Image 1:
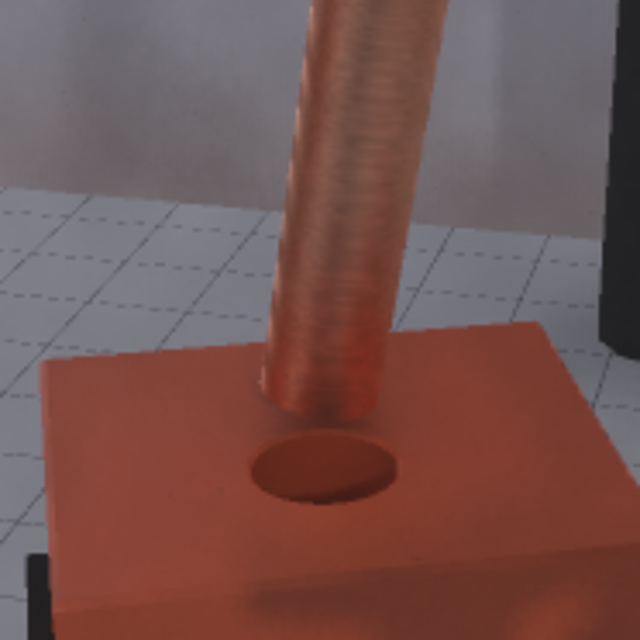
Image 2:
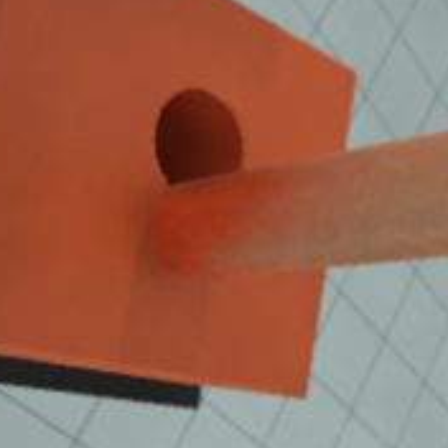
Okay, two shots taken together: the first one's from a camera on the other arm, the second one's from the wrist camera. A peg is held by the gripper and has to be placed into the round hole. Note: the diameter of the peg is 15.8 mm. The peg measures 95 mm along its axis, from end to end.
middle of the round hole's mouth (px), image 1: [324, 465]
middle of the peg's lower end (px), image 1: [320, 389]
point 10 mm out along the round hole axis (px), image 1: [323, 393]
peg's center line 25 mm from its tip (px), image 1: [346, 214]
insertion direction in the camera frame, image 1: [0.00, 0.85, 0.52]
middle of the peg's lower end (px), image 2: [194, 231]
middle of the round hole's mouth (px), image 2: [203, 146]
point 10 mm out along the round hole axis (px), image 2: [246, 145]
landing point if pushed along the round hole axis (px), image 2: [180, 231]
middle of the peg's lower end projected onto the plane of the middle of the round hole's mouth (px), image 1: [320, 411]
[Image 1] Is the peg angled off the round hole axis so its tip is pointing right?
no
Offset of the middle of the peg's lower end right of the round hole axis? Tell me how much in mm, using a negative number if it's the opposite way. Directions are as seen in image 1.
-0.4
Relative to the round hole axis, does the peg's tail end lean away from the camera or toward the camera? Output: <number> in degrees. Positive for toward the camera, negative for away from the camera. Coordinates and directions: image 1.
3
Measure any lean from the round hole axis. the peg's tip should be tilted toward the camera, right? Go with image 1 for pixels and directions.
yes
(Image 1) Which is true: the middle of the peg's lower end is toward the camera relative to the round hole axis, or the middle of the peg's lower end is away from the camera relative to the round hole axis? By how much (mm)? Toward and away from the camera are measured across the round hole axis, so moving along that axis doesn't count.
14.8 mm away
